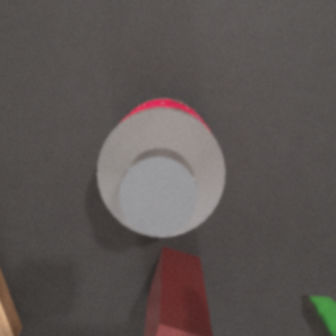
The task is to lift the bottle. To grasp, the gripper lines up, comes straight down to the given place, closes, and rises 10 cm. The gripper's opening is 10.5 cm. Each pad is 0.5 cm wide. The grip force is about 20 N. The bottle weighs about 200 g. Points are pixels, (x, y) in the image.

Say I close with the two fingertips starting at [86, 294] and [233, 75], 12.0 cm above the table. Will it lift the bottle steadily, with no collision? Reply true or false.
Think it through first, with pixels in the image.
Way in: clear.
The fingers overlap it by 2.2 cm from their tips.
Width at the pads: 2.7 cm
Once gripped, the pads press on it head-on.
Weight: about 200 g
Center of mass: [162, 157], 0.1 cm horizontally from the middle of where it's gripped
The pads can hold that.
Answer: true
